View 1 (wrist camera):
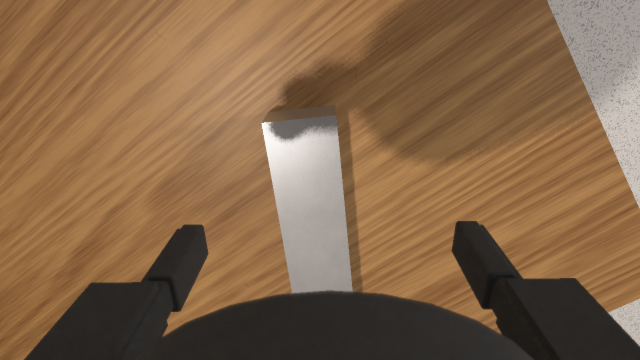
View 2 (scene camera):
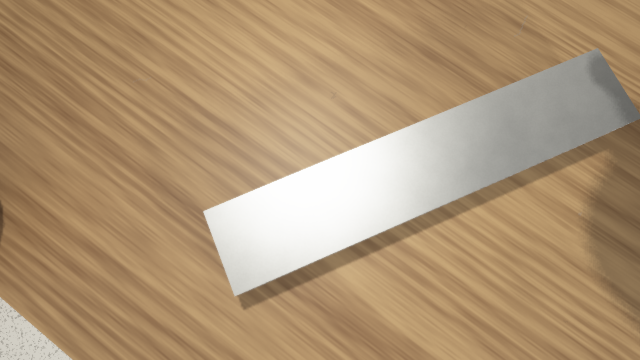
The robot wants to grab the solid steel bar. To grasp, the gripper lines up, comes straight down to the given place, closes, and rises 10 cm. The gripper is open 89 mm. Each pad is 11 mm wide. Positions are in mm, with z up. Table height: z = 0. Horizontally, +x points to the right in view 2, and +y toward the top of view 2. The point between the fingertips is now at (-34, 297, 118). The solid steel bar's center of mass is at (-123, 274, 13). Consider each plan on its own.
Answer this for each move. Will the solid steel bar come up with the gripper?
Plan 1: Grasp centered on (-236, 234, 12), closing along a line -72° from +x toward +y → No
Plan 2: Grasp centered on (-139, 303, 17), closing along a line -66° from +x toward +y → No
